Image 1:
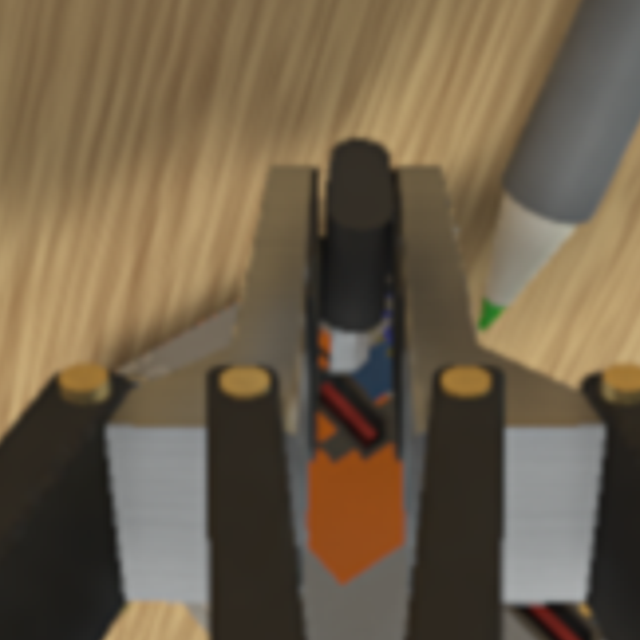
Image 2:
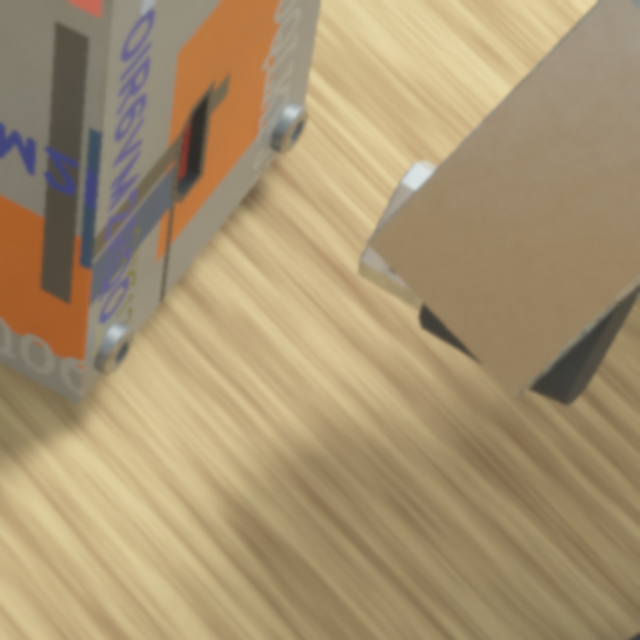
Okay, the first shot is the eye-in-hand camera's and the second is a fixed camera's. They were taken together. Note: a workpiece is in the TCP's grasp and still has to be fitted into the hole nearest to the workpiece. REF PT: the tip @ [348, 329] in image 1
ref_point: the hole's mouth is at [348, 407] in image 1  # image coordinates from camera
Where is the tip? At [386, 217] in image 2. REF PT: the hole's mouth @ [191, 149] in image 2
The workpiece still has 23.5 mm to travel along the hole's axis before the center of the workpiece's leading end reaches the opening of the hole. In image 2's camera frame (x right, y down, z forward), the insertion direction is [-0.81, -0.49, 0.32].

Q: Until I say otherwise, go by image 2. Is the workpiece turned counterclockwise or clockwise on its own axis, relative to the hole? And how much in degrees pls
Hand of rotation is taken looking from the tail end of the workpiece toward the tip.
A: 38° clockwise
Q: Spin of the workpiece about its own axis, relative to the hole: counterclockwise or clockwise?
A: Clockwise
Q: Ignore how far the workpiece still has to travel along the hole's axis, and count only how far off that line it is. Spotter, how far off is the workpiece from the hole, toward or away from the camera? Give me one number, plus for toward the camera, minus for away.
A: +1 mm
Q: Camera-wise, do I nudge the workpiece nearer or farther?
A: farther
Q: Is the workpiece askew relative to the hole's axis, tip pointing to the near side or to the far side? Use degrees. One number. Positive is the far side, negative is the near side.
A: +2
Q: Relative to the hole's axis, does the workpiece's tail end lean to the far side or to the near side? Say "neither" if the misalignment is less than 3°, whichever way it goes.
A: neither
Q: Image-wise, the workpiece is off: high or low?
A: High
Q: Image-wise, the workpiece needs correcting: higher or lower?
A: Lower
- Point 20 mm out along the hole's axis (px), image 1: [347, 325]
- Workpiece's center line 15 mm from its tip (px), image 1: [354, 253]
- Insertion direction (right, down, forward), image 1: [0.00, 0.78, 0.63]
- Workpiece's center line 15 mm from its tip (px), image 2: [503, 286]
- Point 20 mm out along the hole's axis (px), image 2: [347, 230]
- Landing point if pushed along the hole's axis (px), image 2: [202, 123]
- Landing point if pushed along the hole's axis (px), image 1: [349, 427]
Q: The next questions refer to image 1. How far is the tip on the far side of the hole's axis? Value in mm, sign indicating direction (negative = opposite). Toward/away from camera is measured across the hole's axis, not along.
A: -3
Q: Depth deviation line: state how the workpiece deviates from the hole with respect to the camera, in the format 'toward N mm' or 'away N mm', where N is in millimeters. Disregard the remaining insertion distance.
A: toward 3 mm
